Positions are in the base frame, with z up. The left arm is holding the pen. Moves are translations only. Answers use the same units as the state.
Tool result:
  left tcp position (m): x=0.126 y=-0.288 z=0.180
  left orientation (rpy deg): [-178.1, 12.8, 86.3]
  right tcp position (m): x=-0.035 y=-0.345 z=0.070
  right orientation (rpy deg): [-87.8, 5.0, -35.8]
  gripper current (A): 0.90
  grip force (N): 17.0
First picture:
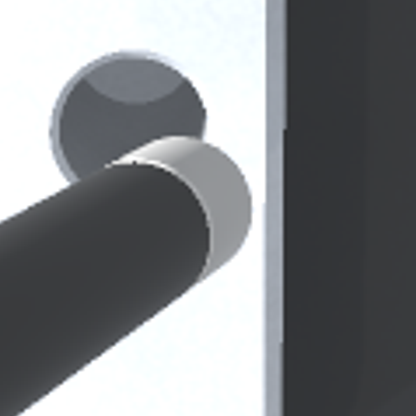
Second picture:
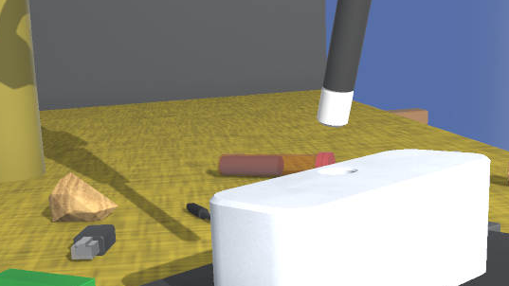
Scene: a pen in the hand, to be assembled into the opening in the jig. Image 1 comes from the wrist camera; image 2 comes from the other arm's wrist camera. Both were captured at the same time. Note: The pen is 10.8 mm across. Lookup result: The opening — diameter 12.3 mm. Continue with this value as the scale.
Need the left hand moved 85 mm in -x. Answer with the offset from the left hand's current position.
x=-0.085 y=0.000 z=0.000
